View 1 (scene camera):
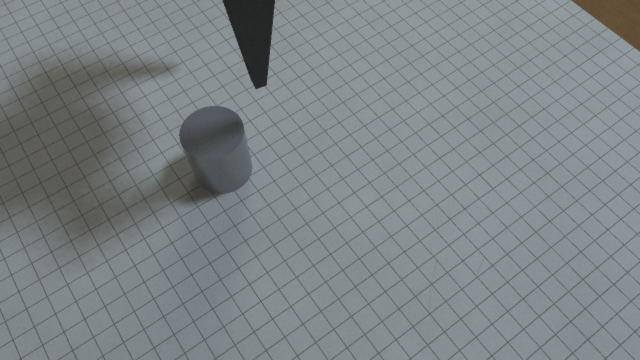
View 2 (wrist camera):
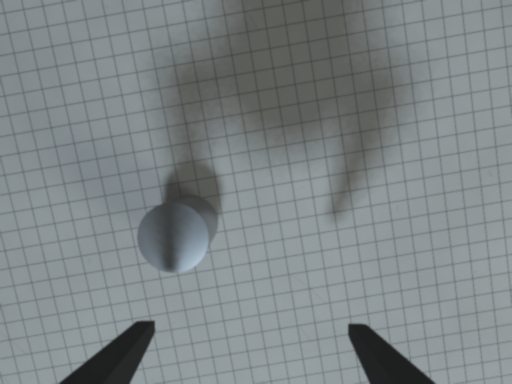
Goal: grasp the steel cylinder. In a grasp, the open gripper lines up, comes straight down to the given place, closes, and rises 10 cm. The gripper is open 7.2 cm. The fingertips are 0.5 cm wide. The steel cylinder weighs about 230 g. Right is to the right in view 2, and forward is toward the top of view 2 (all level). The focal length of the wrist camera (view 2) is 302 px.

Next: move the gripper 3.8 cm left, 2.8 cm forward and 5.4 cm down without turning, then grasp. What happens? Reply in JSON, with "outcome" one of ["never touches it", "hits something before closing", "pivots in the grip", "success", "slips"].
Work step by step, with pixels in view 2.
Open fingertips: (116, 223) and (249, 225)
Their height above the table: 0.8 cm
Way in: clear.
The fingers overlap it by 2.8 cm from their tips.
Width at the pads: 3.2 cm
Once gripped, the pads press on it head-on.
Weight: about 230 g
Center of mass: (182, 229), 0.1 cm horizontally from the middle of where it's gripped
The pads can hold that.
Answer: {"outcome": "success"}

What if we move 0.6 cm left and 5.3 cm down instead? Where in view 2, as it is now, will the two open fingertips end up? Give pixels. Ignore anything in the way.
(176, 274) and (307, 276)

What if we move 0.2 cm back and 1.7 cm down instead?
(168, 308) and (335, 310)

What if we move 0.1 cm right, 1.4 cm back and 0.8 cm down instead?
(165, 347) and (342, 350)

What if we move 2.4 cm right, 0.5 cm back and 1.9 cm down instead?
(224, 312) and (388, 314)

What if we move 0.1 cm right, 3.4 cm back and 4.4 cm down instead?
(186, 343) and (322, 345)

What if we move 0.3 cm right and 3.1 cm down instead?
(183, 292) and (335, 294)
